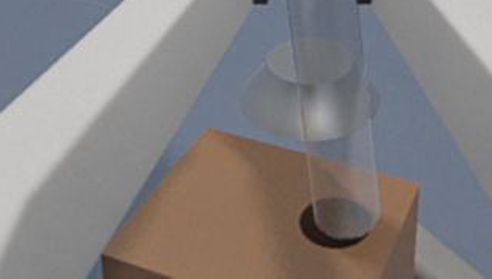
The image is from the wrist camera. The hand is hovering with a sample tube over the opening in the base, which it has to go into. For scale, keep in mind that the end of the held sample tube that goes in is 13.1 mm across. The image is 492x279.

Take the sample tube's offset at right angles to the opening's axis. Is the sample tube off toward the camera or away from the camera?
toward the camera

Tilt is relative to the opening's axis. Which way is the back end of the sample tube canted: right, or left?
It's canted left.

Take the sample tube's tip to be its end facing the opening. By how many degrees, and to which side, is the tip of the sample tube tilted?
7° to the right

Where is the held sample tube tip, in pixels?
(347, 218)

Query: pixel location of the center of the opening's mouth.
(335, 222)

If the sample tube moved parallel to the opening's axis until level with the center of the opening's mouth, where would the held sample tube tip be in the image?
(347, 226)

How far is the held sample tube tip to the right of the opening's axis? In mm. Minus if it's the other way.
+3

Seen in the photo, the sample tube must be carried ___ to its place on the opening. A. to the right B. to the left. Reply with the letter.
B
